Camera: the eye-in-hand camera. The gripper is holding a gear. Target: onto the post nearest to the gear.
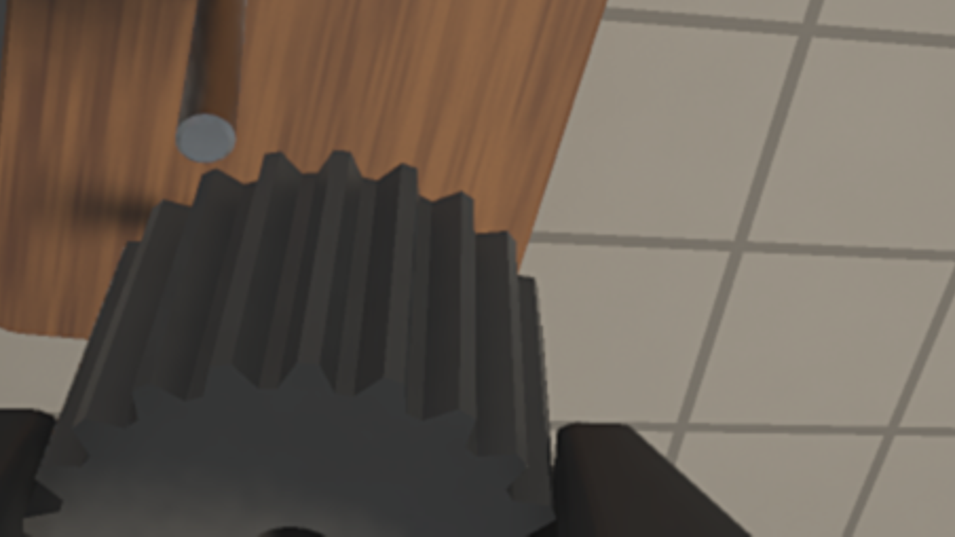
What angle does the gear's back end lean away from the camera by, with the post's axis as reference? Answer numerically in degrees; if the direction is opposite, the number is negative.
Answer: 1
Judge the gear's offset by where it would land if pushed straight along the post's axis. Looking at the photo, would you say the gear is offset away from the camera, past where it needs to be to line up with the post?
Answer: No
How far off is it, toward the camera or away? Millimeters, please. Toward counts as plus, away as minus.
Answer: +1.9 mm
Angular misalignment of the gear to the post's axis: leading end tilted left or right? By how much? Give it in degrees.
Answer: Right, 7°
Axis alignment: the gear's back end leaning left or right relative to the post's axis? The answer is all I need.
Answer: Left
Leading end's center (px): [327, 325]
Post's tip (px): [204, 142]
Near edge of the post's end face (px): [205, 122]
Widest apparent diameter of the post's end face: 49 px
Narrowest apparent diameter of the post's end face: 39 px
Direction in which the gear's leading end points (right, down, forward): [0.00, -0.46, 0.89]
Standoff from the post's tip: 28.1 mm
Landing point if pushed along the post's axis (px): [322, 129]
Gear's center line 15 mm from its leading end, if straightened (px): [331, 477]
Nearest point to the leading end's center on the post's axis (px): [180, 344]
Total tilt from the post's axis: 7°
